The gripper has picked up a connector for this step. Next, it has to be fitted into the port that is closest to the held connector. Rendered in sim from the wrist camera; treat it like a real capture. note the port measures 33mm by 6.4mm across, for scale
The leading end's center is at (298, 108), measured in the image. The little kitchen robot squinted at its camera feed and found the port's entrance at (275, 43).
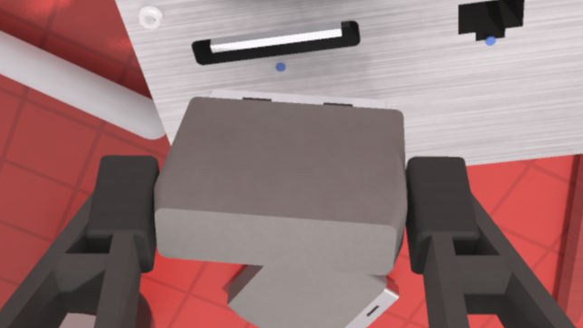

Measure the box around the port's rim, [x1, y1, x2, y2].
[189, 19, 361, 66]

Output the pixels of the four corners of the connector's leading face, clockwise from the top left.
(209, 88), (390, 99), (387, 127), (210, 116)

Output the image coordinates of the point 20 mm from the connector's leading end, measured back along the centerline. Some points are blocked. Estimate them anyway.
(287, 168)

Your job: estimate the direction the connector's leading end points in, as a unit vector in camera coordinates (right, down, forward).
[0.11, -0.54, 0.84]

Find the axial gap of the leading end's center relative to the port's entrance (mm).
18.8

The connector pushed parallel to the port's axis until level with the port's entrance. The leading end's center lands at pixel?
(297, 41)

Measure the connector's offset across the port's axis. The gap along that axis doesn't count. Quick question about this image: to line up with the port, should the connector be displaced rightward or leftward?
It should be displaced leftward.

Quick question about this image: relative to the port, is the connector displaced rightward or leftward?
It's displaced rightward.

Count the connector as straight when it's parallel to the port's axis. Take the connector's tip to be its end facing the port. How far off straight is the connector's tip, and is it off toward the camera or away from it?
15°, away from the camera

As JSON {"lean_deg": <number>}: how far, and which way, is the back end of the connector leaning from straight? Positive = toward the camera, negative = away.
{"lean_deg": 15}

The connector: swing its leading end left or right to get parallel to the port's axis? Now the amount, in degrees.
6° left

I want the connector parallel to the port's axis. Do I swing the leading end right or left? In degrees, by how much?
6° left

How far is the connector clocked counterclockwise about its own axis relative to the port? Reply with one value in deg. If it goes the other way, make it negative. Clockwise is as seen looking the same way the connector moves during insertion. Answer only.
-10

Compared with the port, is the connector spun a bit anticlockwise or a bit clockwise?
clockwise
